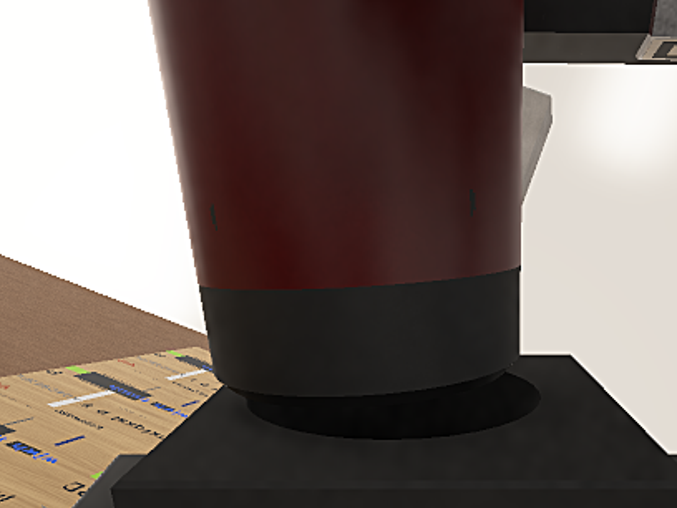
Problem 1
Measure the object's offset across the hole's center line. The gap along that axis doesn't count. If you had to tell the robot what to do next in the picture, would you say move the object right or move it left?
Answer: I'd say move it right.
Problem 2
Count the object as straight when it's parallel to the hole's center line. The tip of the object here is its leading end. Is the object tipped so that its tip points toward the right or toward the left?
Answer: Its tip points toward the right.
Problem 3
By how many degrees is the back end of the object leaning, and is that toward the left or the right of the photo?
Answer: 3°, toward the left.
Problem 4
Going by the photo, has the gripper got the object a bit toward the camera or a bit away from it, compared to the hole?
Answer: A bit toward the camera, 5.2 mm.
